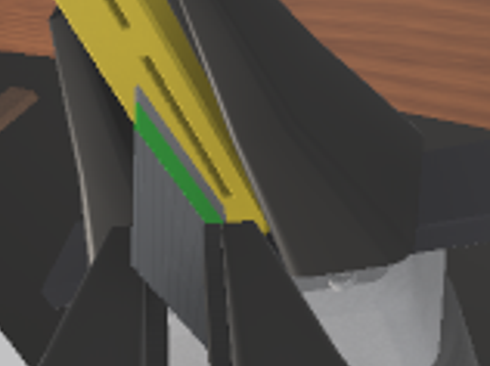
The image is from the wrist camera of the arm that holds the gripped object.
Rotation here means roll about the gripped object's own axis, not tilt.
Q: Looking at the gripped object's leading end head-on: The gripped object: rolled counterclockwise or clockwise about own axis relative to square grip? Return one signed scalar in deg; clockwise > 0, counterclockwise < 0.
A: 26
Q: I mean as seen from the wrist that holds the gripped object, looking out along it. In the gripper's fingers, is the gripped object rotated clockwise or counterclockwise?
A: counterclockwise
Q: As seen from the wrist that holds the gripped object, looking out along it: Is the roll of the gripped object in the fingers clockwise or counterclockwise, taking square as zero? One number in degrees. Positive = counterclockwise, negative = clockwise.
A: 26
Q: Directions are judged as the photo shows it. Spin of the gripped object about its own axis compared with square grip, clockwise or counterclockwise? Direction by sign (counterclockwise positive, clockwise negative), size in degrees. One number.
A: 26
